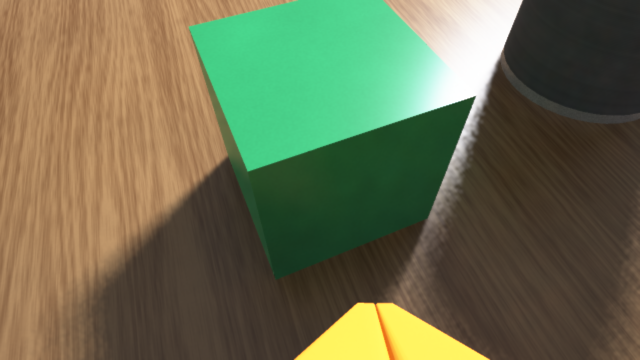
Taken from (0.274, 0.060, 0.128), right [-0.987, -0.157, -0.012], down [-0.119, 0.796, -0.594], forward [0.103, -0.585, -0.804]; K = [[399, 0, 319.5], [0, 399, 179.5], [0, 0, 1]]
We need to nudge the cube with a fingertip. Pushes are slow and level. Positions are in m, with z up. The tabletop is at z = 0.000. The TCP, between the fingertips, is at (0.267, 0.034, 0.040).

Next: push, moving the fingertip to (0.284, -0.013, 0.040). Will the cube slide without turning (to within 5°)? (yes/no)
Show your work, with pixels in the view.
The push goes from (373, 334) to (329, 156).
In the view, it goes mostly up.
The center of mass is at (321, 132). Projected to the push's height, it's at (320, 110).
The push's line passes through the center of mass.
Pushing up, through the center of mass, slides it with almost no turn.
Answer: yes

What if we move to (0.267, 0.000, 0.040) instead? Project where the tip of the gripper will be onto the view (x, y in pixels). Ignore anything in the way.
(383, 200)

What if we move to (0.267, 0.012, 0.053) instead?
(387, 214)

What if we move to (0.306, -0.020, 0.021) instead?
(266, 170)

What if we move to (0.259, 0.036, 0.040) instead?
(415, 349)
